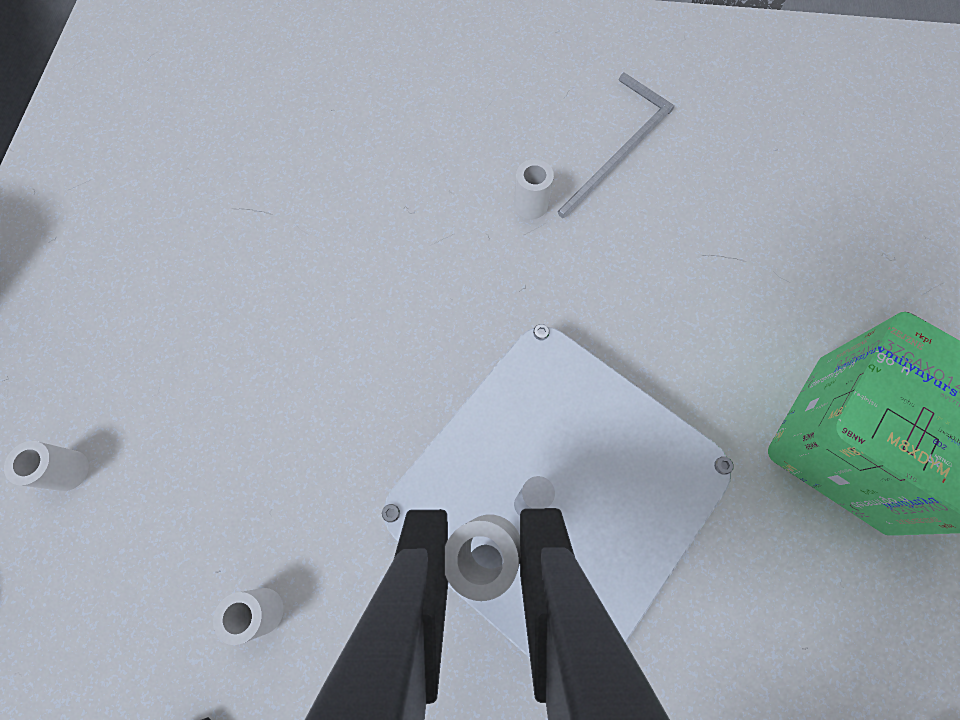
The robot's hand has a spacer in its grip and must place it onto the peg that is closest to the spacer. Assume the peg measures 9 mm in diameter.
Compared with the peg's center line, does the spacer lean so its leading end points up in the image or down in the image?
up

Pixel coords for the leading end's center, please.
(490, 547)

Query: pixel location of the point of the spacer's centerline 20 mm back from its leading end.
(481, 559)

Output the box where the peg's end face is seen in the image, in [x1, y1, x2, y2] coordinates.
[468, 544, 502, 580]

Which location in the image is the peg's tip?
(485, 562)

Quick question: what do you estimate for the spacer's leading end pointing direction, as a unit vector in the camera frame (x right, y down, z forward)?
[0.12, 0.21, 0.97]

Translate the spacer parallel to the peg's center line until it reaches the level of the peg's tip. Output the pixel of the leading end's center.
(489, 547)

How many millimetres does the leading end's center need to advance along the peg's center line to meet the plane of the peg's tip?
Unclear from nearly end-on: about 5 to 22 mm. A side view would help.

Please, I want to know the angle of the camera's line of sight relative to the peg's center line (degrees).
1.2 degrees

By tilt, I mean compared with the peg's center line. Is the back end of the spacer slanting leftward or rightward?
It slants leftward.

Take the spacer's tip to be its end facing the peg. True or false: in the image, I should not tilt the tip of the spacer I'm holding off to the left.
False

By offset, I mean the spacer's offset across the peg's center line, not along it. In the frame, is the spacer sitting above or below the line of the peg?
Above

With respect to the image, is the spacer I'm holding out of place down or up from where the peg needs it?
up
